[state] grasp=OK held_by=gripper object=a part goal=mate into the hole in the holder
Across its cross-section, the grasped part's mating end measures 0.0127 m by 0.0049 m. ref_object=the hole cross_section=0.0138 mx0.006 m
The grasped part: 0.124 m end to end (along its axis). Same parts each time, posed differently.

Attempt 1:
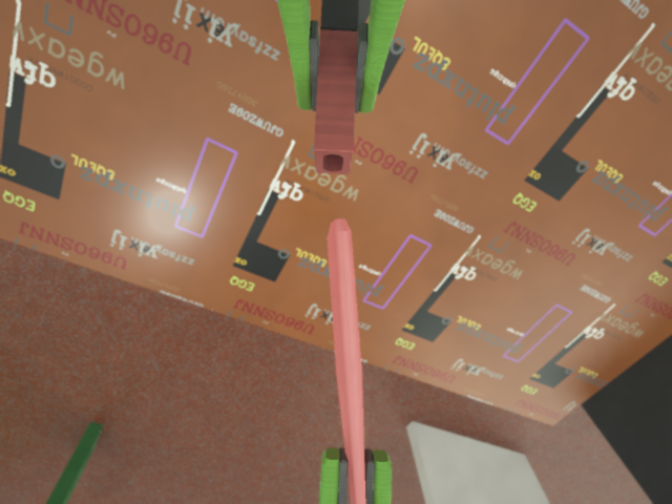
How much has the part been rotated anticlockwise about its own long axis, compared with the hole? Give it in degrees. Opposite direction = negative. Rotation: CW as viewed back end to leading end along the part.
-13.2
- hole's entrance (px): (332, 163)
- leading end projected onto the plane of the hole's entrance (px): (340, 164)

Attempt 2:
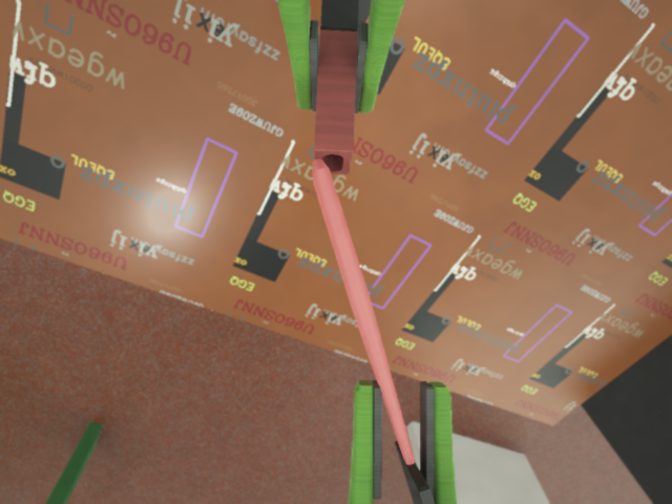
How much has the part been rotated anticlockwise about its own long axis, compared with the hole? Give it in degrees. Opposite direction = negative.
0.0
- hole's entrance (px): (332, 163)
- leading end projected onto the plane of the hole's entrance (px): (317, 162)

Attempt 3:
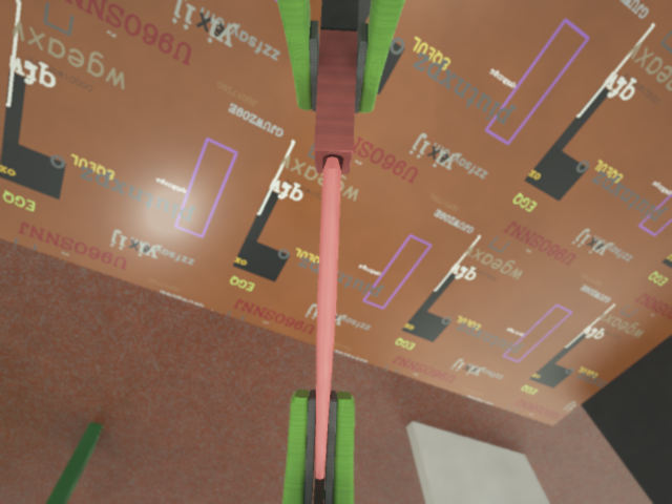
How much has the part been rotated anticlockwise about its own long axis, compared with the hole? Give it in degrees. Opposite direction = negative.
0.0
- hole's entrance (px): (332, 163)
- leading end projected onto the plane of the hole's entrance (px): (332, 158)

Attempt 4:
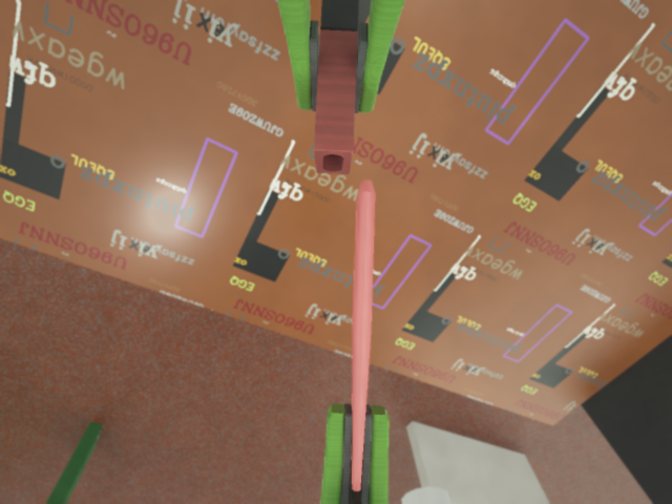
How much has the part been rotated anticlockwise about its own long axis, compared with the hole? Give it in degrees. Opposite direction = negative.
2.1
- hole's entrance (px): (332, 163)
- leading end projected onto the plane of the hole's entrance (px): (366, 164)

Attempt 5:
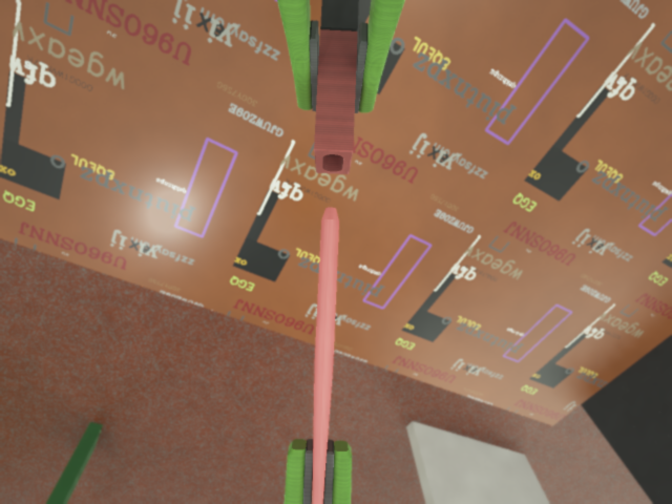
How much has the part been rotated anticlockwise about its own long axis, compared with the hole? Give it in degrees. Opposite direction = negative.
0.0
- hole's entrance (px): (332, 163)
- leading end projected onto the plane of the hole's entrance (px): (332, 163)

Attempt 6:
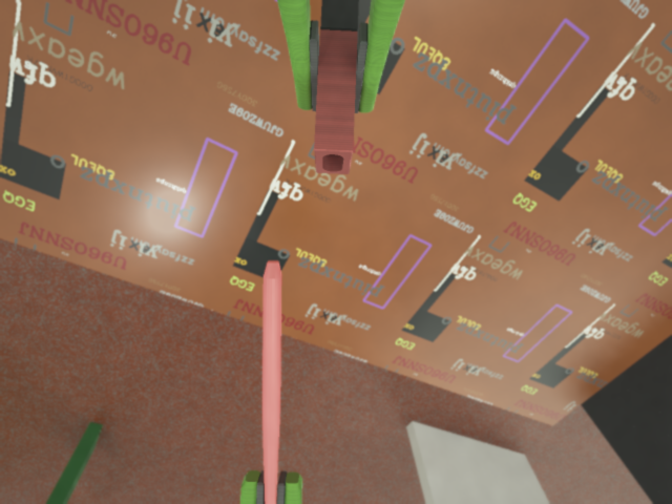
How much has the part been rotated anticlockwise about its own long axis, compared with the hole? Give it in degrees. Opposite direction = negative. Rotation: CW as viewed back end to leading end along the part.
-6.8
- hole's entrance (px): (332, 163)
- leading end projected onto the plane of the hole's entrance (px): (279, 161)

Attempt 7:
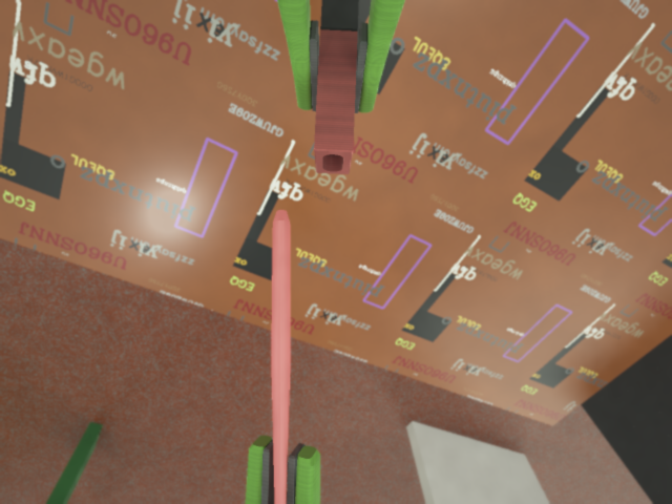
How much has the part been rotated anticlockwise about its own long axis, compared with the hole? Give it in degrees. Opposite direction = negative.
-4.3
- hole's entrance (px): (332, 163)
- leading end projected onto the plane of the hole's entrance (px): (285, 166)

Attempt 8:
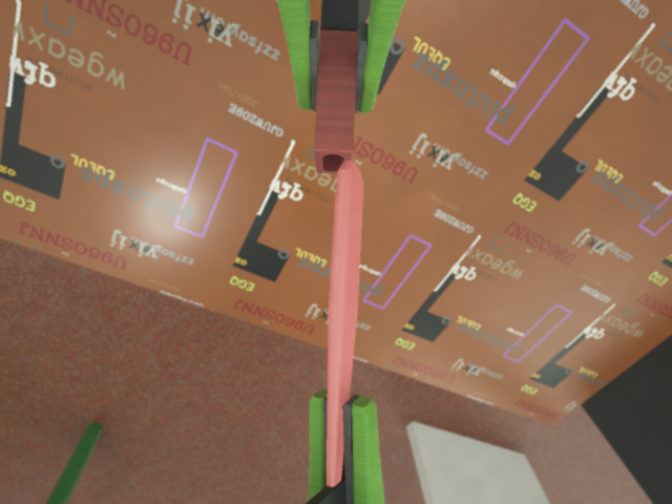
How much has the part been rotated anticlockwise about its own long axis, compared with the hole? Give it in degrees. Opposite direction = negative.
25.2
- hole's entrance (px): (332, 163)
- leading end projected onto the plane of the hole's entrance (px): (351, 164)
